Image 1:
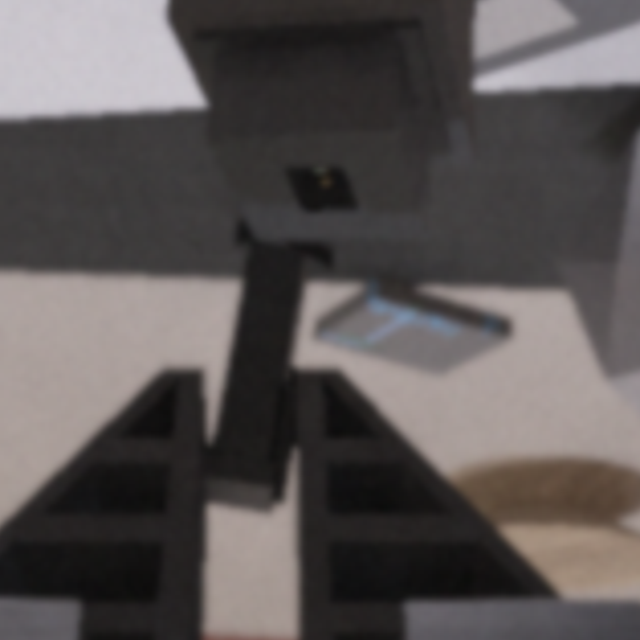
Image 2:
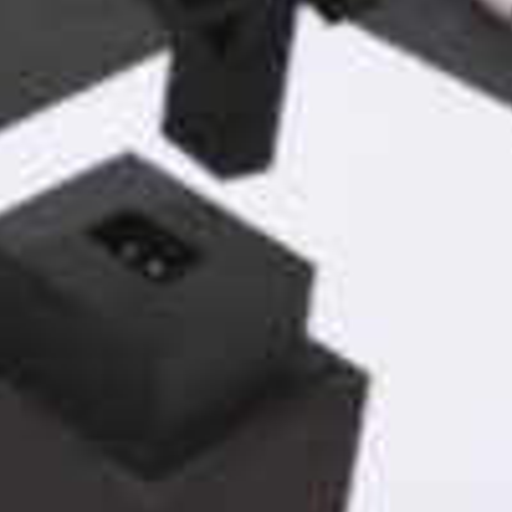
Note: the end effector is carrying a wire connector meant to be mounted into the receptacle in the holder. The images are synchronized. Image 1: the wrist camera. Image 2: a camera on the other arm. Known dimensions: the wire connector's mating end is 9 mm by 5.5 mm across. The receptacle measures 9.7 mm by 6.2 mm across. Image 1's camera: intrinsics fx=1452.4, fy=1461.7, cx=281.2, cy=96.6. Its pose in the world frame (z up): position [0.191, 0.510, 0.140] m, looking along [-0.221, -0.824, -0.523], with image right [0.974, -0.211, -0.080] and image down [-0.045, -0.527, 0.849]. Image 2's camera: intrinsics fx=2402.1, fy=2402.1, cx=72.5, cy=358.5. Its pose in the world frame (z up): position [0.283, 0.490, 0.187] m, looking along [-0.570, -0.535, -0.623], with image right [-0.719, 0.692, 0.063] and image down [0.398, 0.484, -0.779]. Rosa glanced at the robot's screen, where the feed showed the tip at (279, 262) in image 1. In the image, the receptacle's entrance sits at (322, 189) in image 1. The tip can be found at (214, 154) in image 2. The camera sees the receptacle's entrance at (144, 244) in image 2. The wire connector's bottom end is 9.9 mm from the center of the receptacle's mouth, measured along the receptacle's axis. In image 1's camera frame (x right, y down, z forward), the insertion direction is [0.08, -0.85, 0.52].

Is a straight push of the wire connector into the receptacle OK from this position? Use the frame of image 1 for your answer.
No. Swing the wire connector's rear end 5 deg right and 4 deg toward the camera, pivoting on its tip. Twist it 12 deg counterclockwise, as seen from its rear end. Shift the wire connector 3.6 mm right and 3.3 mm away from the camera. Then guide it straight in.
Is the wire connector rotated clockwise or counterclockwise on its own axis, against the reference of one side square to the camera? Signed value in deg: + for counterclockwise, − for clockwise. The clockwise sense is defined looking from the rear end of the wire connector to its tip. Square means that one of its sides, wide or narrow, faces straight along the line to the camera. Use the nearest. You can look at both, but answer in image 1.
5
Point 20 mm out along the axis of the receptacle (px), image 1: (308, 380)
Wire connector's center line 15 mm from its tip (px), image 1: (251, 417)
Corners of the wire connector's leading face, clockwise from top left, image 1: (248, 240), (307, 249), (307, 284), (252, 275)
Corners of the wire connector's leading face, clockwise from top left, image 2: (154, 135), (210, 123), (276, 173), (219, 186)
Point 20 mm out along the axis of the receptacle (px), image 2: (165, 34)
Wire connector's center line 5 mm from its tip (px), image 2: (223, 98)
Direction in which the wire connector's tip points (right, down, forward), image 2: [-0.10, 0.84, 0.54]
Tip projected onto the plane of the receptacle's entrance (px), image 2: (202, 255)
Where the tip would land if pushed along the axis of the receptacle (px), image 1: (287, 170)
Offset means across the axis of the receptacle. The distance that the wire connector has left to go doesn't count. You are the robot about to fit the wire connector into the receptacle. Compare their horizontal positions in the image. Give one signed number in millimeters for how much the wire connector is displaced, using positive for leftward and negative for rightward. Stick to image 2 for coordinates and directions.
-4.9 mm
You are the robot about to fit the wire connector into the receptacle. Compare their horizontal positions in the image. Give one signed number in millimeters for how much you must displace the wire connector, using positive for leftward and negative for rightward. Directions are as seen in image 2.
+4.9 mm
